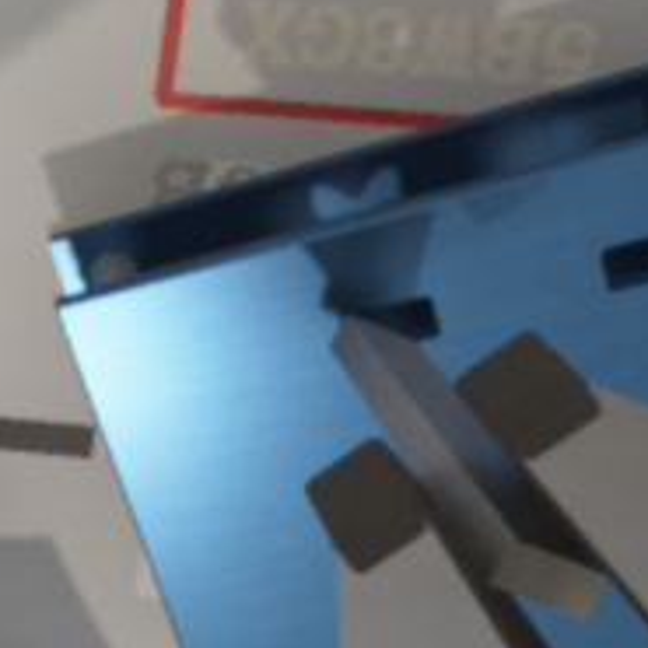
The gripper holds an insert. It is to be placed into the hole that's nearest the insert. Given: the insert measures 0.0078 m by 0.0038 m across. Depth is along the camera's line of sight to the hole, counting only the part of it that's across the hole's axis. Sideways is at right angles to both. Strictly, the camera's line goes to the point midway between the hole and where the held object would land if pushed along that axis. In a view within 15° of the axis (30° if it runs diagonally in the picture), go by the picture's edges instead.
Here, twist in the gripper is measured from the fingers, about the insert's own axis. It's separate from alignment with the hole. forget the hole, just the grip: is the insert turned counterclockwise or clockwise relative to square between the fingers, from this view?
counterclockwise
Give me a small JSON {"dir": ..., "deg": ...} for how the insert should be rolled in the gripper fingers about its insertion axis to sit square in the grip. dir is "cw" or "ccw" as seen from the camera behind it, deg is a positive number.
{"dir": "cw", "deg": 26}
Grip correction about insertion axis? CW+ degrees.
+26°
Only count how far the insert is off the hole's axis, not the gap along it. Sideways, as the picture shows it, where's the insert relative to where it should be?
Too far left
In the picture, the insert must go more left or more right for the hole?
More right
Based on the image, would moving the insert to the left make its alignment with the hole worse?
Yes
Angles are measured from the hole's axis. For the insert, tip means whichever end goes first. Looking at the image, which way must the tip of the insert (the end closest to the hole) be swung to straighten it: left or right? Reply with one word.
right
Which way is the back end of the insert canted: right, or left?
It's canted right.
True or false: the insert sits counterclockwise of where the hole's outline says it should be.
False.
